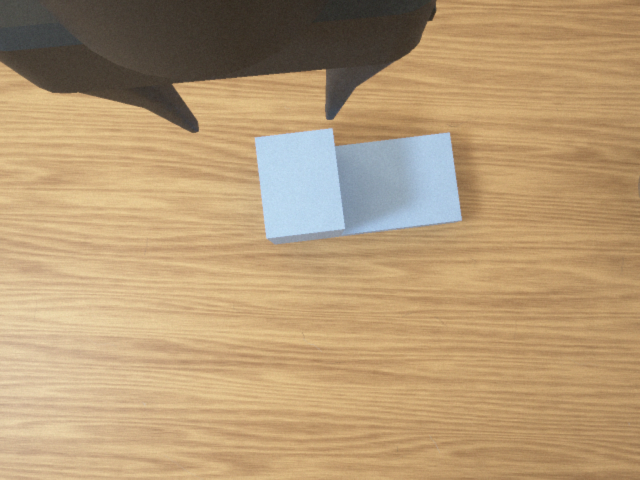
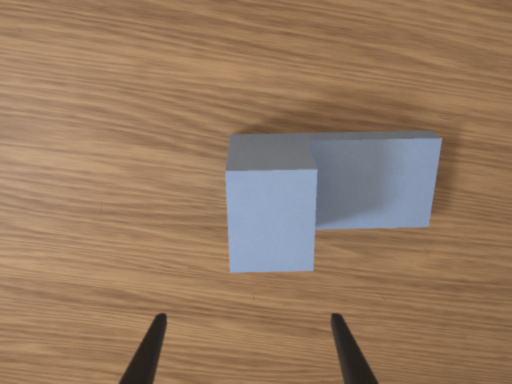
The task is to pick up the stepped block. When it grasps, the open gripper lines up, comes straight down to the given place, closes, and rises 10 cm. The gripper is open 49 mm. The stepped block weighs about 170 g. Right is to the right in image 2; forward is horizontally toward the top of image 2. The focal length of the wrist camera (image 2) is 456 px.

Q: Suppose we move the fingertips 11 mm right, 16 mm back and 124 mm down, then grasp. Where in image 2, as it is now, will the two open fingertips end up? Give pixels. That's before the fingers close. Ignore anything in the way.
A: [226, 196] and [313, 197]

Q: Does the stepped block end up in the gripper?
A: Yes

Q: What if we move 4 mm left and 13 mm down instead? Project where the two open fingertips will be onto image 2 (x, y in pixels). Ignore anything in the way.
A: [160, 293] and [311, 293]

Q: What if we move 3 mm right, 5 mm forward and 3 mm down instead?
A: [175, 299] and [338, 299]

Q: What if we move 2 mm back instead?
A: [167, 325] and [330, 325]
